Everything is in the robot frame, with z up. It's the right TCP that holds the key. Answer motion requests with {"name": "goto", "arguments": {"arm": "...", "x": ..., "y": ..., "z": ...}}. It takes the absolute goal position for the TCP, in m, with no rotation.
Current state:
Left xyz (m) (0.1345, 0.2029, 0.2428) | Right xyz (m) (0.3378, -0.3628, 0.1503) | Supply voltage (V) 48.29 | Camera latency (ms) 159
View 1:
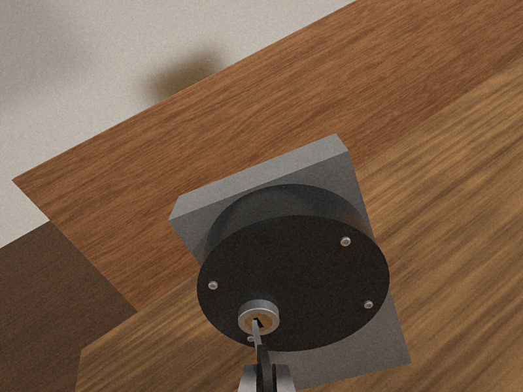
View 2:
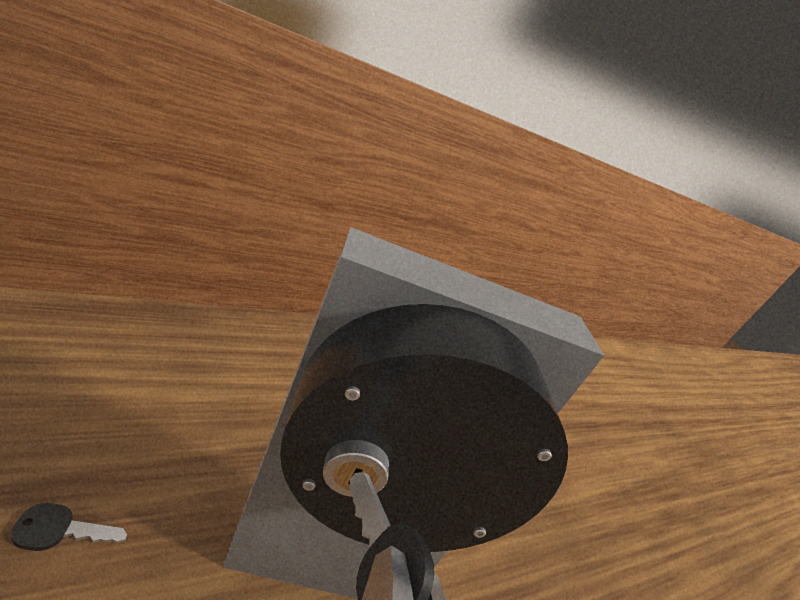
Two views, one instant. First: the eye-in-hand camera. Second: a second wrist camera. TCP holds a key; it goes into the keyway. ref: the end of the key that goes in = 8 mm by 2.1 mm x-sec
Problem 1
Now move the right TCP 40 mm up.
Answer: {"name": "goto", "arguments": {"arm": "right", "x": 0.3378, "y": -0.3628, "z": 0.1903}}
